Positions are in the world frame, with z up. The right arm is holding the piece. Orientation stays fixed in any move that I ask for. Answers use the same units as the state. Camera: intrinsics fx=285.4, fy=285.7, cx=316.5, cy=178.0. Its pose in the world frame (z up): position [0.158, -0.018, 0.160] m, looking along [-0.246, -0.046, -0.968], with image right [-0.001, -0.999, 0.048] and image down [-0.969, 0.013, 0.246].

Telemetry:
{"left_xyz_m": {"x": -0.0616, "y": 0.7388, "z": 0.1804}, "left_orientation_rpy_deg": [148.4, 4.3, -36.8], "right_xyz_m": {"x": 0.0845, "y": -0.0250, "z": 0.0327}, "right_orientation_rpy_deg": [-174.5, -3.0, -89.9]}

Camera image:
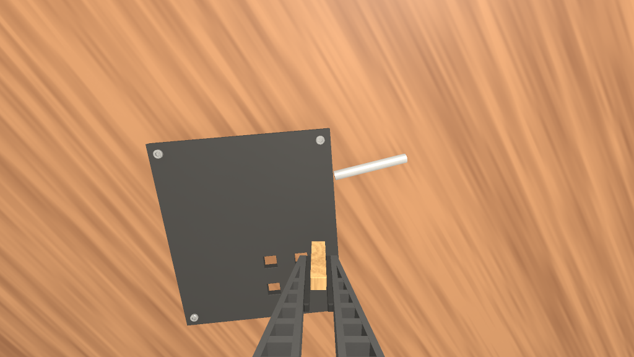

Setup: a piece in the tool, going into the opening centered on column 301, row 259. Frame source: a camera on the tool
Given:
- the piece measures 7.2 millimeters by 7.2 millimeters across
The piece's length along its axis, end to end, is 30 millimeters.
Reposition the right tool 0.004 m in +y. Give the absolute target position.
{"x": 0.0845, "y": -0.0210, "z": 0.0327}
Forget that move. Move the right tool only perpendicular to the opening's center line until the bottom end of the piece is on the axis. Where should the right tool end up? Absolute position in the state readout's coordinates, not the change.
{"x": 0.0731, "y": -0.0154, "z": 0.0327}
